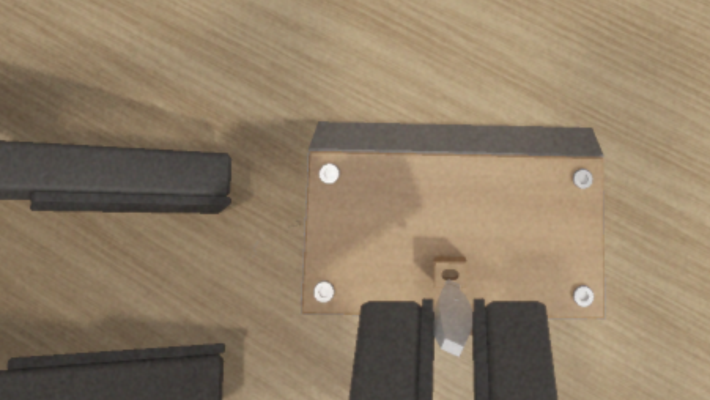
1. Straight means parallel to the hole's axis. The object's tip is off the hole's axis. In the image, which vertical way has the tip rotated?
Up
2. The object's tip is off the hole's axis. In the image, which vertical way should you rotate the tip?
Down
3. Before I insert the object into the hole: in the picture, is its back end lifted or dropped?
Dropped
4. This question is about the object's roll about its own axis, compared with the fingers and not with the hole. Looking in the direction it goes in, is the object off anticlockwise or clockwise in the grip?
clockwise
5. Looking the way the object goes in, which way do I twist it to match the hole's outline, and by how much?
Counterclockwise, 23°
